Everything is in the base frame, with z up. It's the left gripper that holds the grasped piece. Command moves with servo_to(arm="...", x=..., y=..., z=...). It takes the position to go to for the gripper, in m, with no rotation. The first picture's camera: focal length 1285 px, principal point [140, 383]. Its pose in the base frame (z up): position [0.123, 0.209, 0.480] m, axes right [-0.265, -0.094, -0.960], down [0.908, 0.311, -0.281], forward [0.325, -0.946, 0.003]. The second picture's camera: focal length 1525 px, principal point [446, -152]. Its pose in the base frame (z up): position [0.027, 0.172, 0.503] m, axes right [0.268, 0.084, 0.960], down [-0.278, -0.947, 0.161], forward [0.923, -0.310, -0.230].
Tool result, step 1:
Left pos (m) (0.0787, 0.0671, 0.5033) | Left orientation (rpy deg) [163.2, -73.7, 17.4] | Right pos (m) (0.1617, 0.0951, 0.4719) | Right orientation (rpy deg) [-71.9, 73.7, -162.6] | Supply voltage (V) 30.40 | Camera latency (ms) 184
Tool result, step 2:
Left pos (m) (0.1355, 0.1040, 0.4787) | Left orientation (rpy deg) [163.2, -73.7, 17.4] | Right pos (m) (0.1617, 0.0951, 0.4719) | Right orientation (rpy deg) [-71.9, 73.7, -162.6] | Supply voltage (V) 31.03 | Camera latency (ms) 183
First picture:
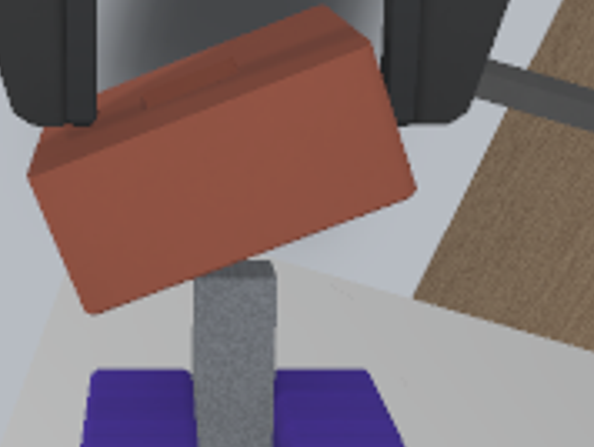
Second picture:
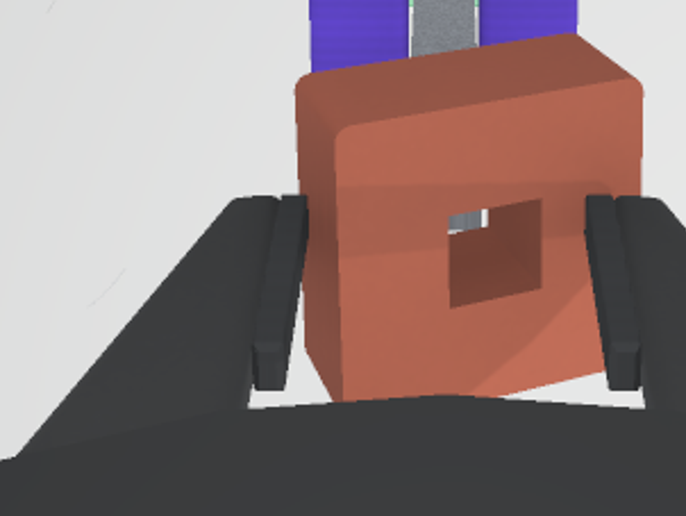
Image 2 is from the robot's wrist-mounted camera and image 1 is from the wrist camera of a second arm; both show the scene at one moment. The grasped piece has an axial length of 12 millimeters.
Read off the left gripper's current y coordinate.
0.1040
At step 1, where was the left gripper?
(0.0787, 0.0671, 0.5033)
